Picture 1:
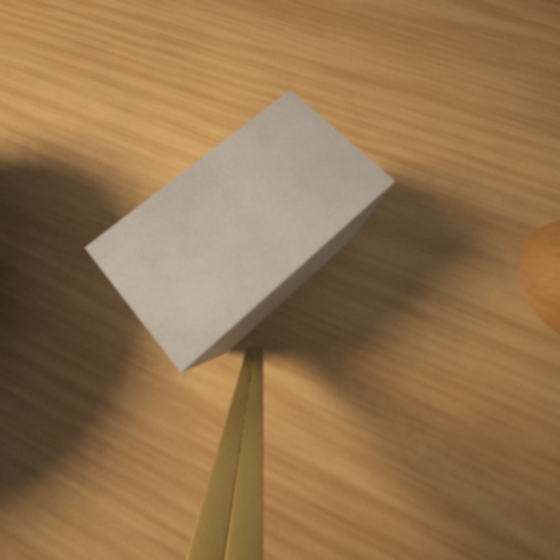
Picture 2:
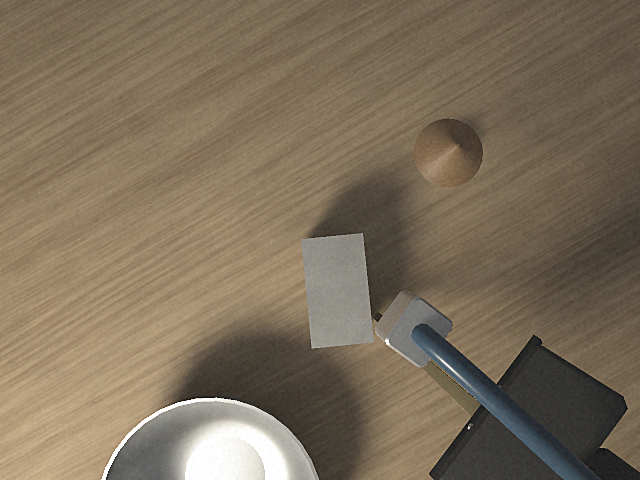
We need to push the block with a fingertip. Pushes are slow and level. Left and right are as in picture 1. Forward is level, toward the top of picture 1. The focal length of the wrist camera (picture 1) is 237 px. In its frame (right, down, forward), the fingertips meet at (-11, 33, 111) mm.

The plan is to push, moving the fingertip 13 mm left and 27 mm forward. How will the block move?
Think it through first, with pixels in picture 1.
The push goes from (255, 350) to (229, 293).
In picture 1, it goes mostly up.
The center of mass is at (252, 241). Projected to the push's height, it's at (255, 249).
The push's line passes left of the center of mass.
Pushing up, left of the center of mass, turns it clockwise.
Answer: It slides, and turns clockwise by about 15° (seen from above).
